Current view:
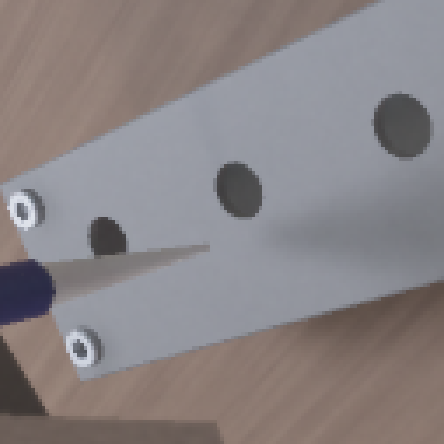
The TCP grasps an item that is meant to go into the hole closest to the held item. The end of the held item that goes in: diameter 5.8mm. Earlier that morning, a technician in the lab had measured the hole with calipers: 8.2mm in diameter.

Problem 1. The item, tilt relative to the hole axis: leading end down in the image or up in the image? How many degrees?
Down, 8.5°
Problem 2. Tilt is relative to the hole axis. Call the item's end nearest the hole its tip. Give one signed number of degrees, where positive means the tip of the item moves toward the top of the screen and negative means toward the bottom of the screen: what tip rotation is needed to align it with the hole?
8.5
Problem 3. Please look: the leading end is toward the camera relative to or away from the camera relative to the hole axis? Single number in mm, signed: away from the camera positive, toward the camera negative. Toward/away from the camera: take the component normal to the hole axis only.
3.8
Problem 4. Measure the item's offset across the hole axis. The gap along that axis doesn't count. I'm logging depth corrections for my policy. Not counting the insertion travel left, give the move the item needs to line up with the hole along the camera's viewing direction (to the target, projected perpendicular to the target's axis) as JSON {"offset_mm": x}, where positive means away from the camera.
{"offset_mm": -3.8}
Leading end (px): (206, 247)
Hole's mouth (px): (238, 190)
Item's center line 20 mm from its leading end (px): (97, 273)
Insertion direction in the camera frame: [0.75, -0.33, 0.57]
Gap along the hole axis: 6.2 mm
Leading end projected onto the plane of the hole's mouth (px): (235, 234)
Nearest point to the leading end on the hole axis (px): (209, 203)
